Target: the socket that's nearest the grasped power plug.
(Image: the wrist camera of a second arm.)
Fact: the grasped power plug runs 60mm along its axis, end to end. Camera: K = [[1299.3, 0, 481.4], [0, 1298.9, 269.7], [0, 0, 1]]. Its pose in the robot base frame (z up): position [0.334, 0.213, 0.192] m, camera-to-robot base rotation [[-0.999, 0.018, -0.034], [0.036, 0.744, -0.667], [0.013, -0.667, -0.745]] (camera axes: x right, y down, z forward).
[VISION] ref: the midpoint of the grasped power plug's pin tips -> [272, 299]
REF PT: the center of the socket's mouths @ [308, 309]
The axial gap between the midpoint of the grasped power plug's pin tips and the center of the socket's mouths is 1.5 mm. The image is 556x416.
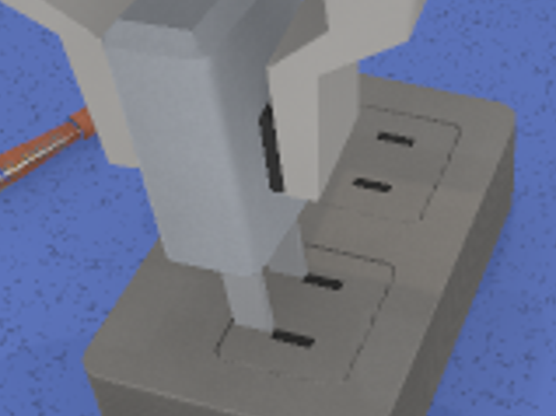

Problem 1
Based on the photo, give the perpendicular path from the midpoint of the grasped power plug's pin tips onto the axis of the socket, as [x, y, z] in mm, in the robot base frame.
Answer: [-5.7, 1.1, 0.0]
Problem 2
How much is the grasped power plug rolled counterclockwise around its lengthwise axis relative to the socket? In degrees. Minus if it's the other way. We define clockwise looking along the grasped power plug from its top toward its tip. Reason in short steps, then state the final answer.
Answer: Across its tip, its midline runs from [255, 295] to [290, 302]
Matched to the socket, that would run from [254, 295] to [290, 302]
So it's rolled about 2° clockwise
Answer: -2
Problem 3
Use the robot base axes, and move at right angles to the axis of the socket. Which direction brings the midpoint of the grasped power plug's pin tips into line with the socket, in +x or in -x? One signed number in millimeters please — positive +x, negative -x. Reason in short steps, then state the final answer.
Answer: Move right ≈ 5.4 mm, along [-0.99, -0.17, 0.00]
Move away from the camera ≈ -2.1 mm, along [0.17, -0.99, 0.00]
x: 5.4 × -0.99 + -2.1 × 0.17 = -5.7 mm
Answer: -5.7
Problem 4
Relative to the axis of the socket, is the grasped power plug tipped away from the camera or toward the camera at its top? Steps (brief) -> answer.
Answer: If it were straight, the grasped power plug would be seen about 41° from end-on
It's seen about 46° from end-on
Its top leans 46 - 41 = 5° away from the camera, so its tip points toward the camera
Answer: away
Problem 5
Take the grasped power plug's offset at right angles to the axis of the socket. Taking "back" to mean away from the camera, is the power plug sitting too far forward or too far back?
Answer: too far back
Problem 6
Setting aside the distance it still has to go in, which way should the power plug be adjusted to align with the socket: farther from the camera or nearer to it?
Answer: Nearer
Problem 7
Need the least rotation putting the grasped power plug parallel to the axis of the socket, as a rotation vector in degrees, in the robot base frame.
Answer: [-4, -4, 0]
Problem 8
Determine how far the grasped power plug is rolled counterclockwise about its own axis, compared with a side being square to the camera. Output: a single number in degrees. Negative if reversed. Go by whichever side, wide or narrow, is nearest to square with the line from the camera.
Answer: -35
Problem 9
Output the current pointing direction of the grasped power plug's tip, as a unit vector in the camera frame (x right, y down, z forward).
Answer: [0.05, 0.72, 0.69]
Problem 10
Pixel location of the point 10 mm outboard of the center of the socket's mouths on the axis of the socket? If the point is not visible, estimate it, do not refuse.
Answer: [302, 268]
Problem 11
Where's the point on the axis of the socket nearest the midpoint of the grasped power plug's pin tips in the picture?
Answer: [307, 303]
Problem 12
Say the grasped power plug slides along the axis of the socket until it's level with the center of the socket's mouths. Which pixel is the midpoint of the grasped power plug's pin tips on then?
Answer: [273, 305]
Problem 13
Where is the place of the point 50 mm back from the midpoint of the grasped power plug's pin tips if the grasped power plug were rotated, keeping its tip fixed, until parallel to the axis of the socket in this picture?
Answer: [232, 55]
